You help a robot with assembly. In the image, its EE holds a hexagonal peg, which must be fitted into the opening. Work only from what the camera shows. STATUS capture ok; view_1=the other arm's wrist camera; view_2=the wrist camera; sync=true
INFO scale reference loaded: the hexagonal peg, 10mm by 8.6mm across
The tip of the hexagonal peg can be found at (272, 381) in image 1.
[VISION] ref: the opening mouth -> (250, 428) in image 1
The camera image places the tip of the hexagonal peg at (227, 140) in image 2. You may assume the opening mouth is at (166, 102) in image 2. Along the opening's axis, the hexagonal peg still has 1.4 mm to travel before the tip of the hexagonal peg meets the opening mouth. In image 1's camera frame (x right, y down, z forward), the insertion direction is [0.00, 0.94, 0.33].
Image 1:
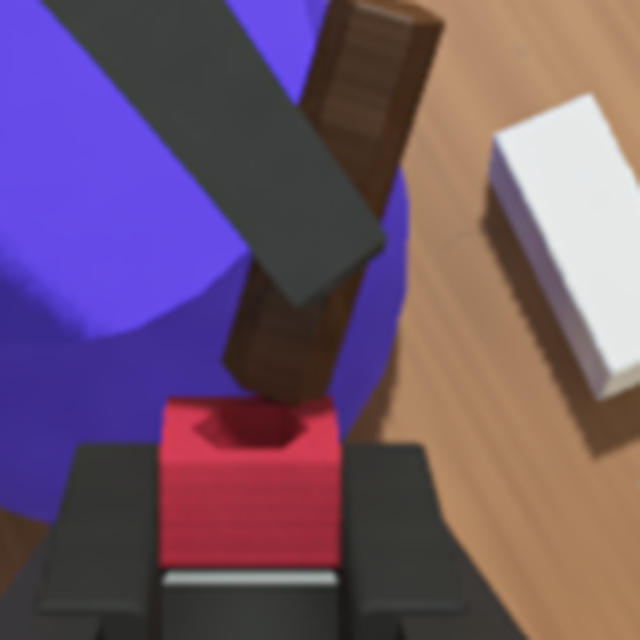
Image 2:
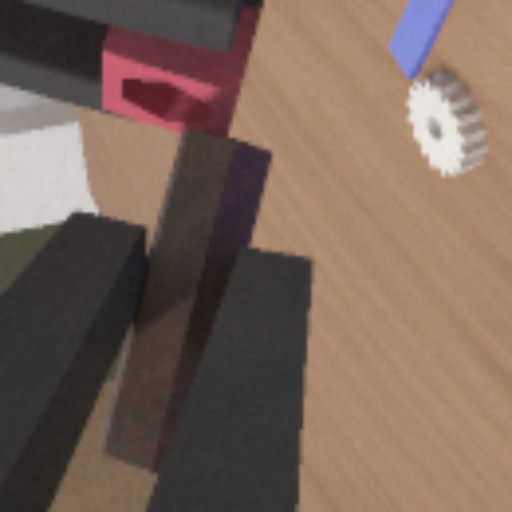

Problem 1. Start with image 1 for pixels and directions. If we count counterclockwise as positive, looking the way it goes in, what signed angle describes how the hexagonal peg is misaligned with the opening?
-9°
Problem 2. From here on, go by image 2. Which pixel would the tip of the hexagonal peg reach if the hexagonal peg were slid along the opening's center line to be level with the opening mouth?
(230, 128)
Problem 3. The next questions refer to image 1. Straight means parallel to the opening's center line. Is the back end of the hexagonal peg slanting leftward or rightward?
It slants rightward.
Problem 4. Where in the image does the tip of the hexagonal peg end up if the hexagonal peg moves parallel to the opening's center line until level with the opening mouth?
(272, 396)
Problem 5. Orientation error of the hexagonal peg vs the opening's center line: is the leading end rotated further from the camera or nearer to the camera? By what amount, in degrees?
0°
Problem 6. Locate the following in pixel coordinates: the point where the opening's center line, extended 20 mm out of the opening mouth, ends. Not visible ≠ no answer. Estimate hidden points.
(250, 204)
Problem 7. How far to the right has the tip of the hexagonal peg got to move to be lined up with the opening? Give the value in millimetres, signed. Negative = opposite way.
-1.9
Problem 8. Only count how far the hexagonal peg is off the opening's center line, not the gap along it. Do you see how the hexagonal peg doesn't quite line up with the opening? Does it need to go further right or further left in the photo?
It needs to go further left.
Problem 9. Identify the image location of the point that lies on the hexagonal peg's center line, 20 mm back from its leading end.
(337, 172)
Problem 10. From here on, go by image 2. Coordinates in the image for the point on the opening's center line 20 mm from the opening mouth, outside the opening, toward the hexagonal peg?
(111, 283)
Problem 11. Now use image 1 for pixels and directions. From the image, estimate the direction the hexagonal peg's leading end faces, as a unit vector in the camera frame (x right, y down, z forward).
[-0.27, 0.91, 0.32]
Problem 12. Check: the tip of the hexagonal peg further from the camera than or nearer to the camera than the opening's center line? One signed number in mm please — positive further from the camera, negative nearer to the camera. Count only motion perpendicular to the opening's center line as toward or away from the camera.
+6.8
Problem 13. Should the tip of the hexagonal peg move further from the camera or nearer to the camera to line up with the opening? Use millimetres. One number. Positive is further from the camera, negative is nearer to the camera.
-6.8
